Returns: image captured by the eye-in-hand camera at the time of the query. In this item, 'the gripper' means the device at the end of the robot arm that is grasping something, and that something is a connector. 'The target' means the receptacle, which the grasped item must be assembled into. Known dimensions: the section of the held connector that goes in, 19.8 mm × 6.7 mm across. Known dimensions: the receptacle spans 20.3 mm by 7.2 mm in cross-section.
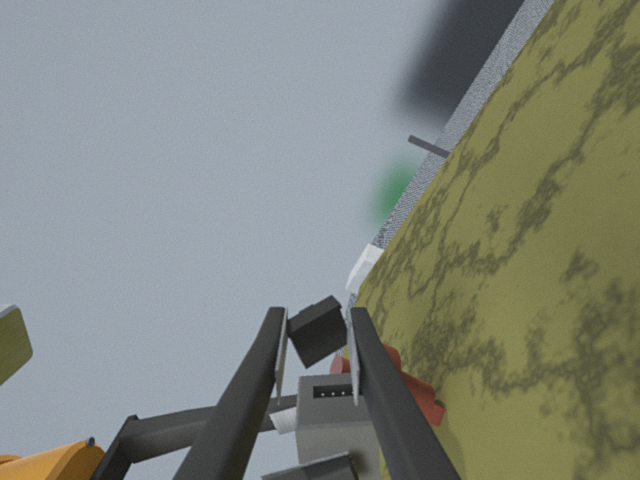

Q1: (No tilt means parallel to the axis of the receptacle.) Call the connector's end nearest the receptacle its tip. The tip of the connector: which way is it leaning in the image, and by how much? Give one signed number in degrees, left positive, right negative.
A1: -13°
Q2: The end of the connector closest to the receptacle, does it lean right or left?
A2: It leans right.
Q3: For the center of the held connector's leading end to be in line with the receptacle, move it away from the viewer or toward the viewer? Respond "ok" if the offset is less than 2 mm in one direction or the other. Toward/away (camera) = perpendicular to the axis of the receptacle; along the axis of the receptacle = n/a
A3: Away
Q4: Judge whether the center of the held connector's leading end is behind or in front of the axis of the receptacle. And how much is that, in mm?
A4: In front, 5.5 mm
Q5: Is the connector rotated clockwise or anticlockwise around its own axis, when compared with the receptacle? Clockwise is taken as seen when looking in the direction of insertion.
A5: Anticlockwise
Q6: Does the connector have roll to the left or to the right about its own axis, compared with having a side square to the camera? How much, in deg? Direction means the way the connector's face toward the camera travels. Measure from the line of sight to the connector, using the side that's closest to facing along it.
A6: Right, 10°
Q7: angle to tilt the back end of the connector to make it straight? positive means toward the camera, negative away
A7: -10°
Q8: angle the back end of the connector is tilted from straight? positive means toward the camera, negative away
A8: +10°
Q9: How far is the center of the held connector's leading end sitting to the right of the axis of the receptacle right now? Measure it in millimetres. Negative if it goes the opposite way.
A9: -3.4
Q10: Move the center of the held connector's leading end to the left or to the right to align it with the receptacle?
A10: Right
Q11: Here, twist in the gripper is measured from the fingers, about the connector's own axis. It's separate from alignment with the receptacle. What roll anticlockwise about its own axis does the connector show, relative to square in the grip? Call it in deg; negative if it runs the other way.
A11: 26
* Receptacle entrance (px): (337, 390)
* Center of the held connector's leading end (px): (325, 350)
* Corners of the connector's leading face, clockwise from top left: (299, 359), (343, 332), (352, 342), (306, 370)
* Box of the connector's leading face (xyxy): [299, 332, 352, 370]
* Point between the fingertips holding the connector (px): (317, 321)
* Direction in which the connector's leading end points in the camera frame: [0.29, 0.83, 0.48]
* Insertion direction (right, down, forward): [0.08, 0.94, 0.33]
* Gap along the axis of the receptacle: 23.6 mm
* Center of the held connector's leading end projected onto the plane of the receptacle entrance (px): (330, 401)
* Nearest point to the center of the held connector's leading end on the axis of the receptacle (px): (334, 341)
